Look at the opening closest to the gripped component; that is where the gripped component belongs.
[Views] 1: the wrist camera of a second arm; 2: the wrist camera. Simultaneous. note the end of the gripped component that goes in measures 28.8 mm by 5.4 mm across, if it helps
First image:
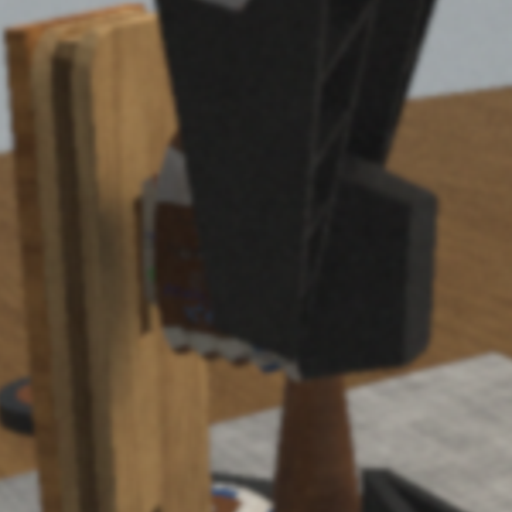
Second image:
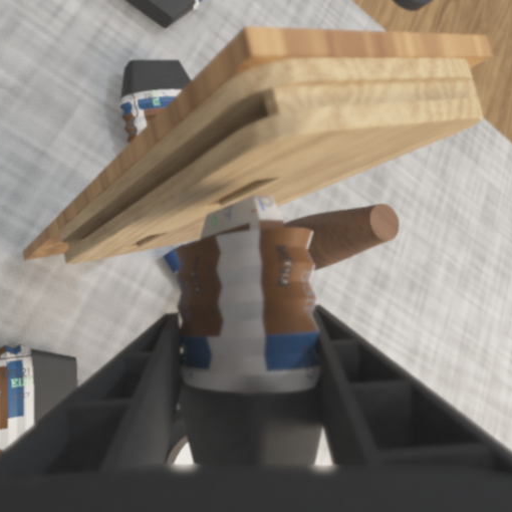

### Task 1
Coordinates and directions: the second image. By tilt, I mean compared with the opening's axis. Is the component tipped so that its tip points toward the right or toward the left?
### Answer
Its tip points toward the right.
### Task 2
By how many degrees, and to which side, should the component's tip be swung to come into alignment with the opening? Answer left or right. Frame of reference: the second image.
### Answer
11 degrees, left
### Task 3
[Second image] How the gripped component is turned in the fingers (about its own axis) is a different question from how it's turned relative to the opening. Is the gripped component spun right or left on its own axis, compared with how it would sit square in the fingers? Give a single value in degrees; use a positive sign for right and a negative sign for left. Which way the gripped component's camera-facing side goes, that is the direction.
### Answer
28
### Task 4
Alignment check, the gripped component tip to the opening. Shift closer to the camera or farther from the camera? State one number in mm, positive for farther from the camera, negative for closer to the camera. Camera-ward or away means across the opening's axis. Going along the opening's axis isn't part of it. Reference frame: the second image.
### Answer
9.7
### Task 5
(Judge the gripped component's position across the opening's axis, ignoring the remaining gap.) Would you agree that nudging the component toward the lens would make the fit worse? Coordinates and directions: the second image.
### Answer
Yes
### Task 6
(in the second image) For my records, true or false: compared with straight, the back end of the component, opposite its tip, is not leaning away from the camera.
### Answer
True
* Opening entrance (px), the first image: (143, 268)
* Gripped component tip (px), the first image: (149, 236)
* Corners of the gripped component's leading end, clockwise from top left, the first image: (142, 181), (154, 176), (156, 289), (144, 295)
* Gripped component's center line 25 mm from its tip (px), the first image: (264, 255)
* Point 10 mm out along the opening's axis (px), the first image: (190, 271)
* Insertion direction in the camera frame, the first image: [-0.93, -0.06, 0.35]
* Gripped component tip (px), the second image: (237, 206)
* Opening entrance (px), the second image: (236, 194)
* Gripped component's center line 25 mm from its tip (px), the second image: (242, 323)
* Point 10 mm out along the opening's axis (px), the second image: (246, 236)
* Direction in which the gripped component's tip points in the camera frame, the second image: [-0.06, -0.98, 0.17]
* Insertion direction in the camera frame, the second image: [-0.24, -0.97, 0.09]
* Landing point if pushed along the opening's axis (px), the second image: (233, 189)
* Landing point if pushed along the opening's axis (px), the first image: (131, 235)
